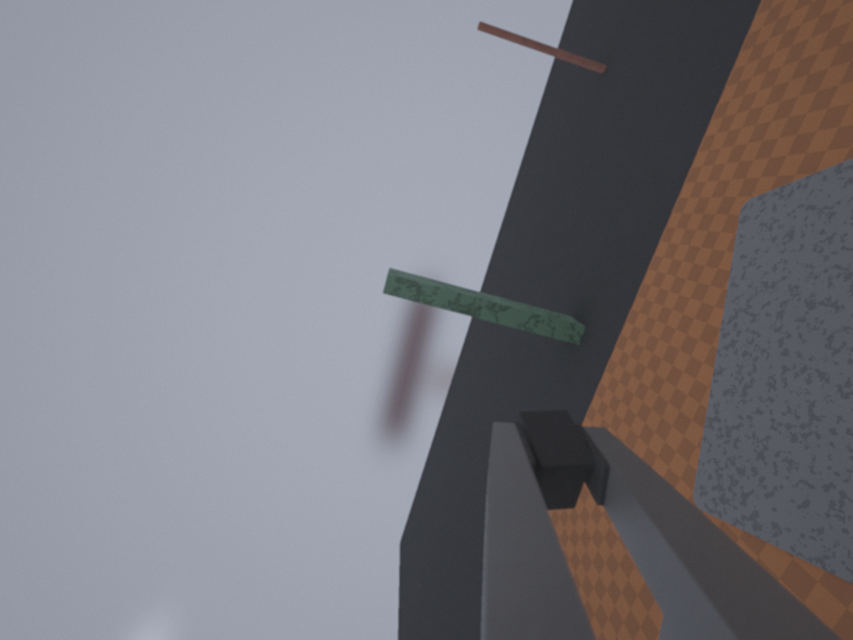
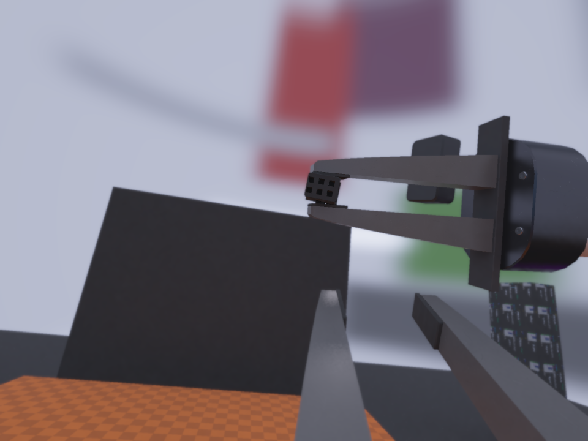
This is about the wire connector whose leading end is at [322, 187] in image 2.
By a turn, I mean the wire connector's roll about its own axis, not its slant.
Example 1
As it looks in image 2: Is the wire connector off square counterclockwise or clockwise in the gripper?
Clockwise

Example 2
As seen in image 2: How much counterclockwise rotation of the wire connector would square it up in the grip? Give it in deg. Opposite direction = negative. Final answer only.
8

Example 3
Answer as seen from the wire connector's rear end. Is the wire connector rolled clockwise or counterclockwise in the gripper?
Counterclockwise
